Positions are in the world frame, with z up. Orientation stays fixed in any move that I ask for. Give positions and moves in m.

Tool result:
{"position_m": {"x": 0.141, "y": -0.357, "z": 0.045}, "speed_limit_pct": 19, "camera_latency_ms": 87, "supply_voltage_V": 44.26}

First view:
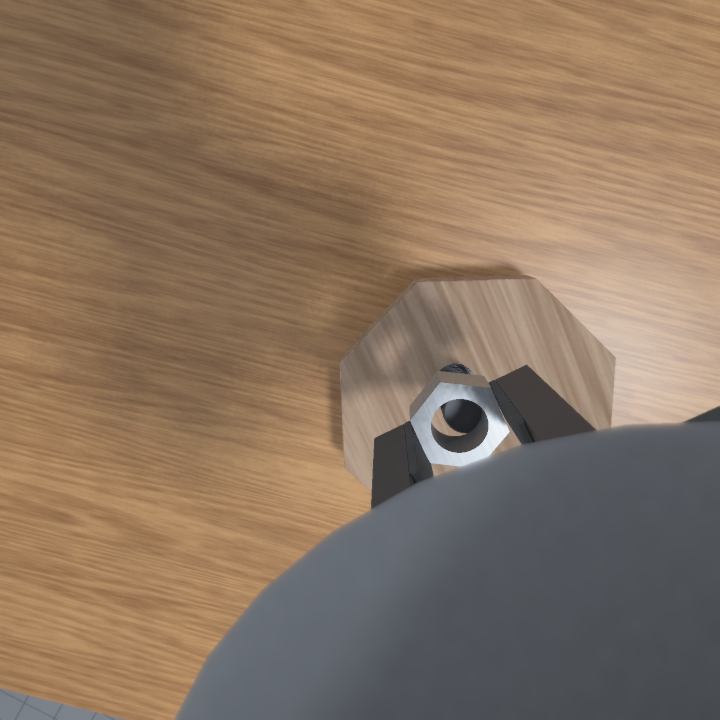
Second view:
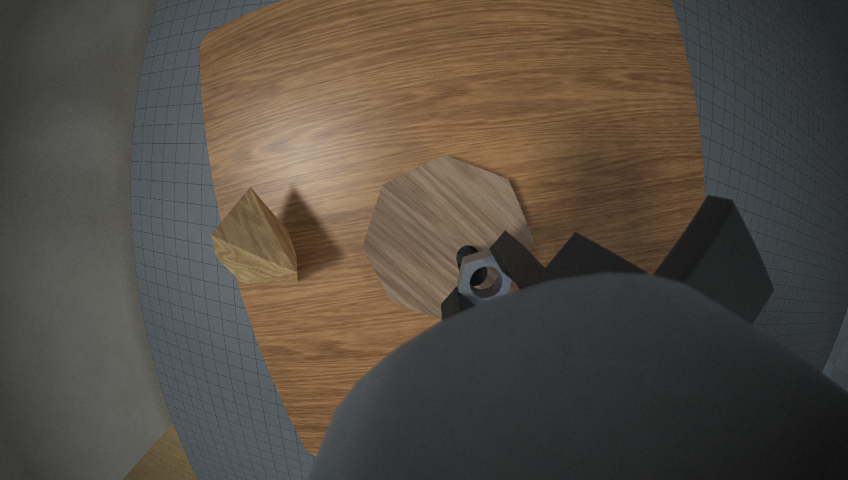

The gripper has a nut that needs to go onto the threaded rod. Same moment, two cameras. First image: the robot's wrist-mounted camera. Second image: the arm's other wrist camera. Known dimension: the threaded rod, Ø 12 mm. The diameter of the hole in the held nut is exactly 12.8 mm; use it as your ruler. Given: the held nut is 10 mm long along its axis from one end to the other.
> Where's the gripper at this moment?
{"x": 0.141, "y": -0.357, "z": 0.045}
